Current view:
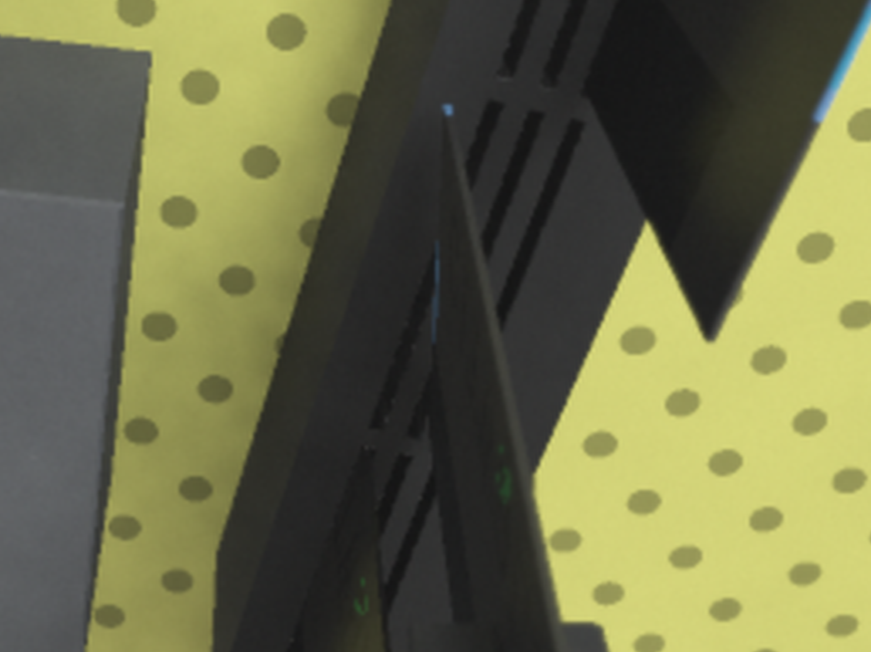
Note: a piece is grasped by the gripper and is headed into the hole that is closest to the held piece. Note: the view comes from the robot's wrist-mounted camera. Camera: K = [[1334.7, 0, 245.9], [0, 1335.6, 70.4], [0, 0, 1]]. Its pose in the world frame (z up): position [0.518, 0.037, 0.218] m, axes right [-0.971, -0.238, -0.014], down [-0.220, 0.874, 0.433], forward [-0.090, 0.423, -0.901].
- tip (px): (438, 278)
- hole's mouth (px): (431, 276)
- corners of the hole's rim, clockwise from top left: (487, 102), (502, 106), (383, 430), (369, 427)
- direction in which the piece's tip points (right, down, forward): [0.03, -0.48, 0.88]
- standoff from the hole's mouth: 2.7 mm
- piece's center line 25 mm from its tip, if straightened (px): (463, 400)
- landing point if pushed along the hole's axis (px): (436, 266)
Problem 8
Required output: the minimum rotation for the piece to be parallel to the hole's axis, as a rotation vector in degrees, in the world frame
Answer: [3, 0, 0]
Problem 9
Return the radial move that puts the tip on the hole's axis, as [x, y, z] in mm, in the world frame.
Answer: [0.1, 1.7, 0.0]
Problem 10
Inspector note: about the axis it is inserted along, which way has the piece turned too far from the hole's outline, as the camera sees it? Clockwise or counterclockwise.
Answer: counterclockwise
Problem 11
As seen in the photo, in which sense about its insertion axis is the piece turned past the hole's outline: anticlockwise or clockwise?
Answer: anticlockwise
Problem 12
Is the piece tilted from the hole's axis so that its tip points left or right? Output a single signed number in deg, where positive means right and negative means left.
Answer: +1
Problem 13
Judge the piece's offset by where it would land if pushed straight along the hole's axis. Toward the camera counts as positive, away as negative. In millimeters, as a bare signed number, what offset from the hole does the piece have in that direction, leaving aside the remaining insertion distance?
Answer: 1.5
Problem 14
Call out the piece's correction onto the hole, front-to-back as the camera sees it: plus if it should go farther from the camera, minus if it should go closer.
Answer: +1.5 mm
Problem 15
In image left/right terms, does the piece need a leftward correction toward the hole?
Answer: Yes
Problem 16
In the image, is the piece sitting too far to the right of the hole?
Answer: Yes
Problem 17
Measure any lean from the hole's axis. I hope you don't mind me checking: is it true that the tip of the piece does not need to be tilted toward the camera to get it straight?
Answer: Yes
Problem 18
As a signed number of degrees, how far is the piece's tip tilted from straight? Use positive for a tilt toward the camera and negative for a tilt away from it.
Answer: +3°
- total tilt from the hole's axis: 3 degrees
